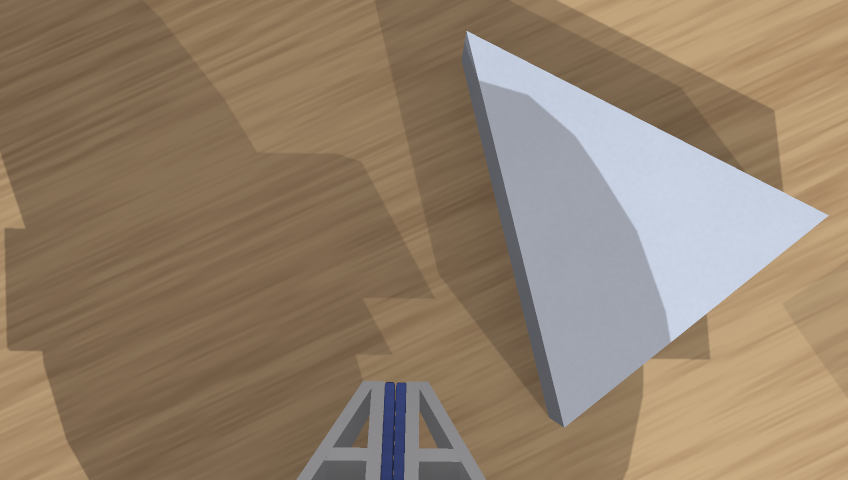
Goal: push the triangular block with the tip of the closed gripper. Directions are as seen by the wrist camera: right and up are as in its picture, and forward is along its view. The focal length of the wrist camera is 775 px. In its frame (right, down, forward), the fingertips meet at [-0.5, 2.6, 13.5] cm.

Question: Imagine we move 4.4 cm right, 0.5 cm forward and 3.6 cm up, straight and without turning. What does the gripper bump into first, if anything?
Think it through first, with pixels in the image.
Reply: Path of the gripper's tip: [395, 391] to [640, 185]
Height above the table: 0.7 cm to 0.7 cm
After 1.9 cm, a finger hits the triangular block at [566, 426].
Answer: The triangular block

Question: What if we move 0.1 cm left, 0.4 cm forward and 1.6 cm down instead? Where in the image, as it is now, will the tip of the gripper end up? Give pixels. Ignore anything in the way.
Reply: [392, 474]

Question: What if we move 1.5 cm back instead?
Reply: [392, 411]

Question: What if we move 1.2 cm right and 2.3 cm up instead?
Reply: [464, 261]

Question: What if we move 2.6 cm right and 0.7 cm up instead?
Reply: [542, 349]
